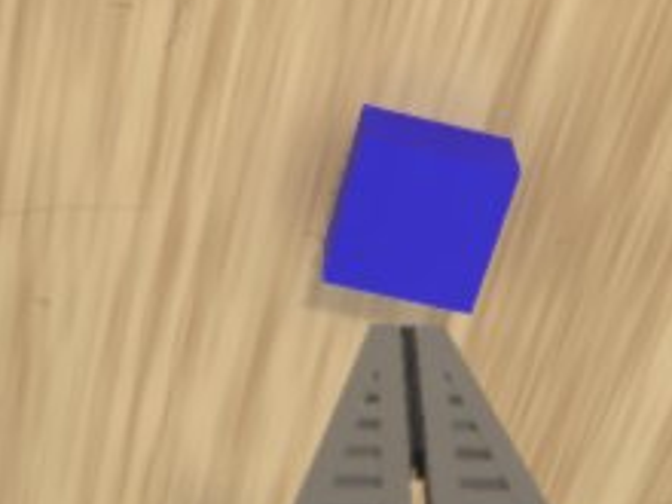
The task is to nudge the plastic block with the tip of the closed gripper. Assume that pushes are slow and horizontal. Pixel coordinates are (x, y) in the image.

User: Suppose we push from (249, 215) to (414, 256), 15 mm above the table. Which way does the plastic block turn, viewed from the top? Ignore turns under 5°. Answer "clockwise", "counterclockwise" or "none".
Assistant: counterclockwise
